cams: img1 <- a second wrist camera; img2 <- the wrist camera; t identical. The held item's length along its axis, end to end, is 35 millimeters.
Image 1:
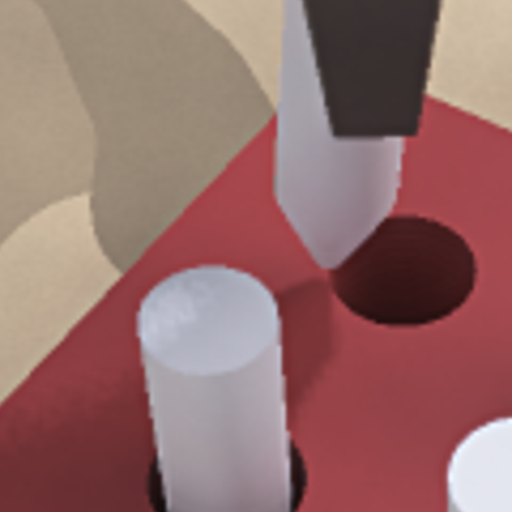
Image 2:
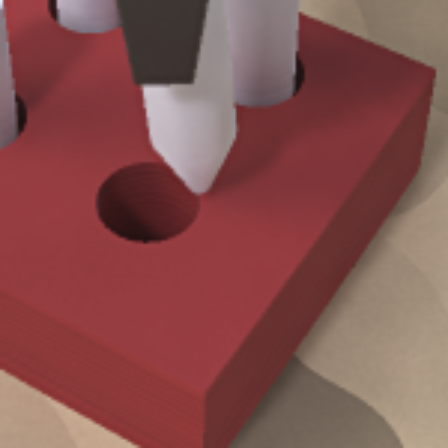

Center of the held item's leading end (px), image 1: x=328, y=257
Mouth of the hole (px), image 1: x=402, y=269
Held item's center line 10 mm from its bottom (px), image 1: x=336, y=177
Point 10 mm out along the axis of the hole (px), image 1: x=402, y=187
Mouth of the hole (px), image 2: x=148, y=201
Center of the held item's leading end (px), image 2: x=200, y=185
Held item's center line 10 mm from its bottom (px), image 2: x=192, y=123
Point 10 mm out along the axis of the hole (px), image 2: x=146, y=143
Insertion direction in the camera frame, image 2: [0.02, 0.69, 0.72]
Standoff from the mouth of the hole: 0.22 cm
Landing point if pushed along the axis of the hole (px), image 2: x=199, y=198
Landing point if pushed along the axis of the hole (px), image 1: x=329, y=274

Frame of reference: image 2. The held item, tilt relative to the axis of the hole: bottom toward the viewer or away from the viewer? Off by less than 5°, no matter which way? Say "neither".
neither

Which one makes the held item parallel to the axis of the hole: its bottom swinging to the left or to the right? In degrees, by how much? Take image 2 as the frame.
Left, 5°

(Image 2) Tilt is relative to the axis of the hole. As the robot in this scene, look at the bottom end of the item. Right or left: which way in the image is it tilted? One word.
right

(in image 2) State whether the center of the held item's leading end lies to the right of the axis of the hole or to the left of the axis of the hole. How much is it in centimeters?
Right, 0.61 cm

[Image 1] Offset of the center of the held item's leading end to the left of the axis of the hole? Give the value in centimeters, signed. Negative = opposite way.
0.61

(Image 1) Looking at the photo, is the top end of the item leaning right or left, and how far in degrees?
Right, 5°
